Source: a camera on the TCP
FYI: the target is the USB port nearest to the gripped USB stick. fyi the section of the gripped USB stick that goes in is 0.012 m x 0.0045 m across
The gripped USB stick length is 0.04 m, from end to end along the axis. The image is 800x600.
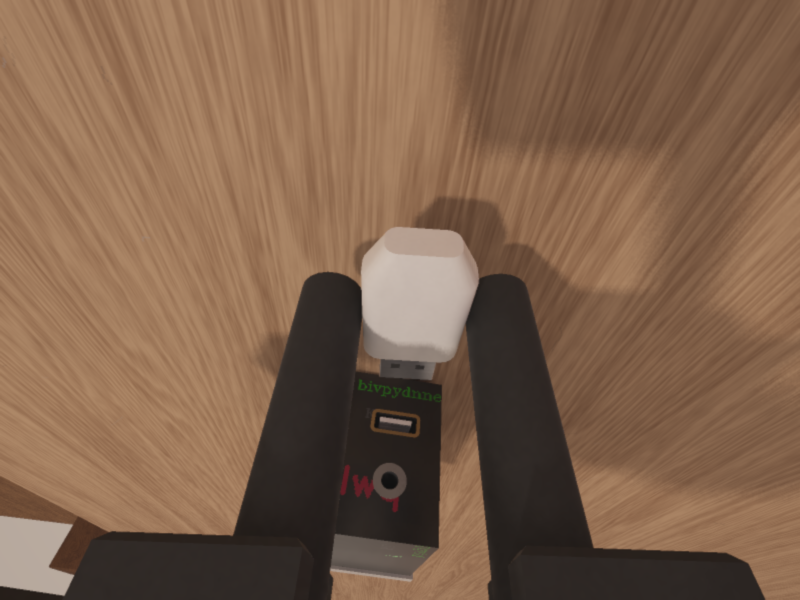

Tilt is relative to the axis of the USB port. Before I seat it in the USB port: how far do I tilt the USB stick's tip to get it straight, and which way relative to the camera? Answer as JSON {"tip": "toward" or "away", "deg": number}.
{"tip": "toward", "deg": 5.0}

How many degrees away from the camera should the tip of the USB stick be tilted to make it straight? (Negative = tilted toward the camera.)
-5.0°

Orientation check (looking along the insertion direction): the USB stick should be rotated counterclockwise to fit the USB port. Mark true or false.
False

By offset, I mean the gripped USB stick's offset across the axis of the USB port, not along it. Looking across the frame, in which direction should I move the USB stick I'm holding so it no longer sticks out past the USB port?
To the right.

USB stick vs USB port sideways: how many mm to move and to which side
1.3 mm, right

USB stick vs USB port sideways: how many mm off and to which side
1.3 mm, left

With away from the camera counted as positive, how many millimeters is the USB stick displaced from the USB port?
-3.9 mm

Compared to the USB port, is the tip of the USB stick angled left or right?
Right.
